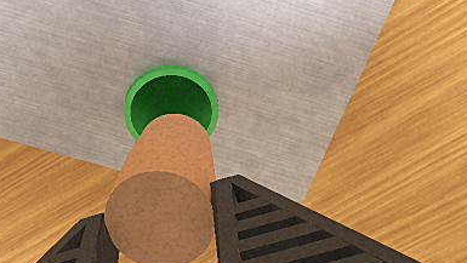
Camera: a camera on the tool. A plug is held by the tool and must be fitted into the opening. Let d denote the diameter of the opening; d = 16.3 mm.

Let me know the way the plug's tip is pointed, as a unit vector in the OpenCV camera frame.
[0.11, -0.34, 0.93]
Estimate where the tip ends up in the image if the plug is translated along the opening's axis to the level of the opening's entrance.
(174, 116)
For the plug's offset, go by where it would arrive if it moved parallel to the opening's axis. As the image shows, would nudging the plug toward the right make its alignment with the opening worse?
Yes
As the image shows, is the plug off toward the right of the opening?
Yes
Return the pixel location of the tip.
(175, 146)
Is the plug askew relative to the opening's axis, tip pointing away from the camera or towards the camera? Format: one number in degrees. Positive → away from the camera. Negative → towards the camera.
2.8
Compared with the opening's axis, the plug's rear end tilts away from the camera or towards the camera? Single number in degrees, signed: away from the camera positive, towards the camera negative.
-2.8
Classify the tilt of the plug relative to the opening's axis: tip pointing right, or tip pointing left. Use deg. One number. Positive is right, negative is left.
5.9
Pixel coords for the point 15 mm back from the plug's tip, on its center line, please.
(167, 185)
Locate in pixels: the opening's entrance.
(171, 112)
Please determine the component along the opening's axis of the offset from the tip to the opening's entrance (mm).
12.4 mm
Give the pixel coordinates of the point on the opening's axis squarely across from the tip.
(171, 142)
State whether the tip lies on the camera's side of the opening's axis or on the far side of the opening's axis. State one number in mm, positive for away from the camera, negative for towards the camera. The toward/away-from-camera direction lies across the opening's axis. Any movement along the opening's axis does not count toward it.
0.9
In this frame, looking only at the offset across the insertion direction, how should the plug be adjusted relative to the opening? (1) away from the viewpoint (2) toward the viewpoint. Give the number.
2
